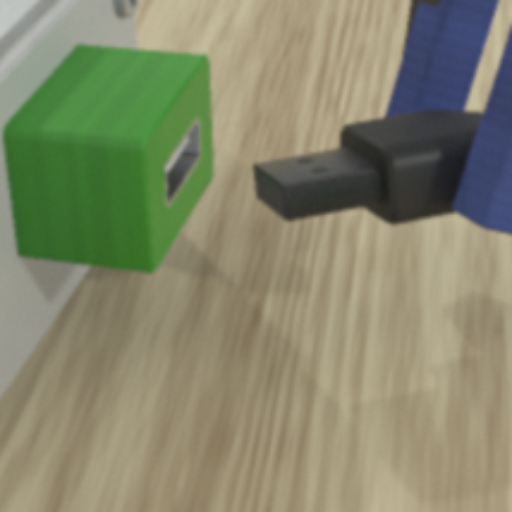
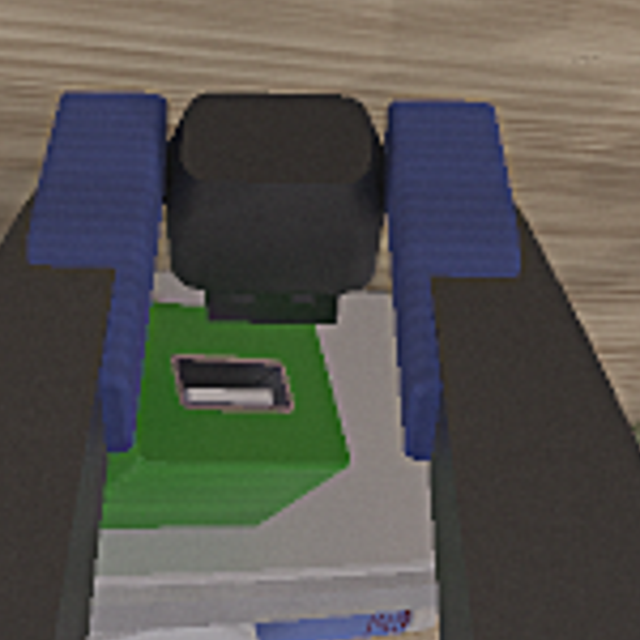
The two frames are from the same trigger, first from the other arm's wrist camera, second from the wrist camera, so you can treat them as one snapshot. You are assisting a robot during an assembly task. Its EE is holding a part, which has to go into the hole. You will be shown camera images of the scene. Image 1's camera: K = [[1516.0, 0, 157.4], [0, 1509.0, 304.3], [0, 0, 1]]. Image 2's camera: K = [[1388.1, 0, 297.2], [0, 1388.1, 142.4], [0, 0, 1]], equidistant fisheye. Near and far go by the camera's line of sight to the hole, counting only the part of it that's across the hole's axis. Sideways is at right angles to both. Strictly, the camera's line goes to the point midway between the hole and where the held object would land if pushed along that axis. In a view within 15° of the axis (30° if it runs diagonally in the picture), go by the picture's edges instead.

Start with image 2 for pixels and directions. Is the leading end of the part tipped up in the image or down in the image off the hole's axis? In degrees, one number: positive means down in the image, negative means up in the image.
17.7
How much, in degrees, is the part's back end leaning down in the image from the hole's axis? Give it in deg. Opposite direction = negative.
-17.7
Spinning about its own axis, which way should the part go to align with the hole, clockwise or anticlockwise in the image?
It should go anticlockwise.
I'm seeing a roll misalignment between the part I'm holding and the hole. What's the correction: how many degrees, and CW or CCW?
13.8° CCW
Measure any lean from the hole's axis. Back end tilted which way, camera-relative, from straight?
Toward the camera.
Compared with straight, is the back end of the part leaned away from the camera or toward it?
Toward the camera
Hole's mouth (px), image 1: (182, 161)
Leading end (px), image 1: (268, 192)
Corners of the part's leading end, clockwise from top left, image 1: (251, 163), (282, 185), (285, 223), (255, 198)
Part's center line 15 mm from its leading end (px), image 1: (387, 169)
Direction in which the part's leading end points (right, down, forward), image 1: [-0.97, 0.19, -0.18]
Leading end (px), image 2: (272, 302)
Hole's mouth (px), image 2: (233, 384)
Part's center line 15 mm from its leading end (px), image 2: (274, 226)
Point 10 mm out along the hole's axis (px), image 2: (290, 337)
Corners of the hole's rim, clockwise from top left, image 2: (175, 358), (279, 364), (290, 408), (184, 404)
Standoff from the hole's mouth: 10 mm
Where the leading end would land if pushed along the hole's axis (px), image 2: (216, 350)
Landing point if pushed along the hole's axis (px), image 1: (187, 183)
